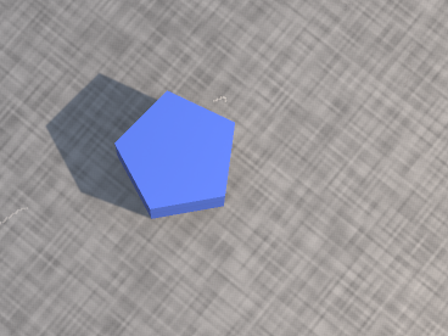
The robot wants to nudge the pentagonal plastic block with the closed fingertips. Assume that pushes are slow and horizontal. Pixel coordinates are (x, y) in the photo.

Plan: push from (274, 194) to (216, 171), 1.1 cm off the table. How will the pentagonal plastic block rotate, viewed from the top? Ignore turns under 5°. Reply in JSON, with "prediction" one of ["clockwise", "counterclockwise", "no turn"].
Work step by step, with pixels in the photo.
In the photo, it goes mostly left.
The center of mass is at (178, 158).
The push's line passes through the center of mass.
Pushing left, through the center of mass, slides it with almost no turn.
Answer: {"prediction": "no turn"}
